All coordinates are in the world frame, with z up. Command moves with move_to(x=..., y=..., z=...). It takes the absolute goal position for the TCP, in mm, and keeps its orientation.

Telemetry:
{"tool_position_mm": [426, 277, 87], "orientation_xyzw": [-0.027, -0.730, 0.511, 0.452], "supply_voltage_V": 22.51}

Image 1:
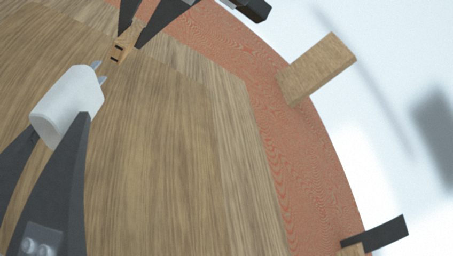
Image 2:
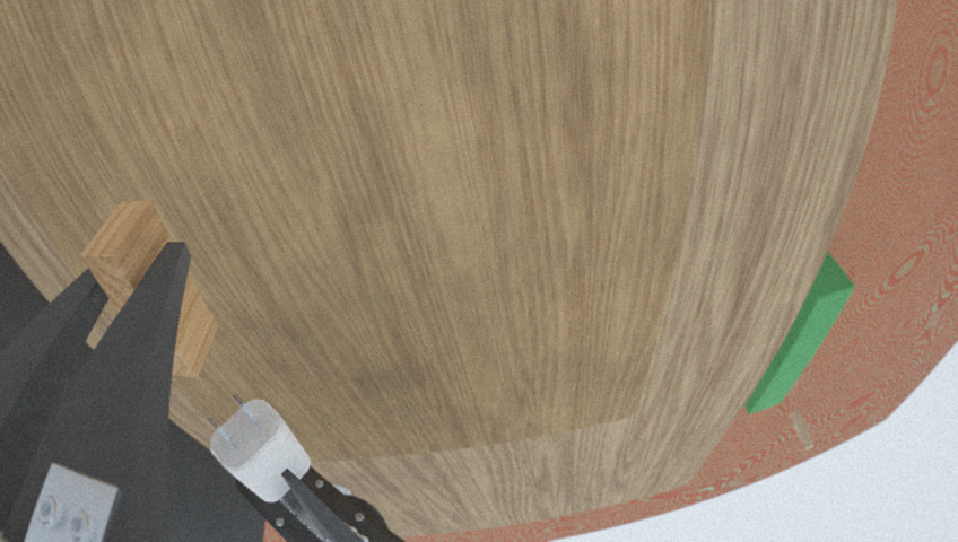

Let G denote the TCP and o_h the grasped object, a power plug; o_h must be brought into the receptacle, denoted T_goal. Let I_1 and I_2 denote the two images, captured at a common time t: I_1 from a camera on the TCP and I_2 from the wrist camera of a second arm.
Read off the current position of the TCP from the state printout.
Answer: [426, 277, 87]
